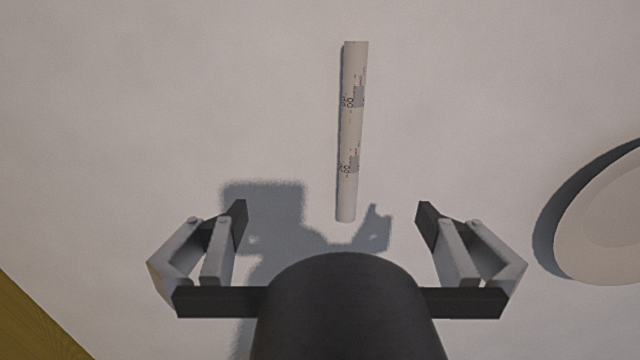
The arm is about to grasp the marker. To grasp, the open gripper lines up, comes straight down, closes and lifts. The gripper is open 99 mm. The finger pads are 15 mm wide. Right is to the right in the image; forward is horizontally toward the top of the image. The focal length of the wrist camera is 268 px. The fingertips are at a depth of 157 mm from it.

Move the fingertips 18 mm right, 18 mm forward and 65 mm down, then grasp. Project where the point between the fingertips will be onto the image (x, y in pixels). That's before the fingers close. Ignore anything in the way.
[352, 143]

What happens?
It's held firmly, and lifts cleanly.

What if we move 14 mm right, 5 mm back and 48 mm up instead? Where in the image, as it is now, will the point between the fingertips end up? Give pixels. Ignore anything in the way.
[369, 282]

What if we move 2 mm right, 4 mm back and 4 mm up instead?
[336, 220]
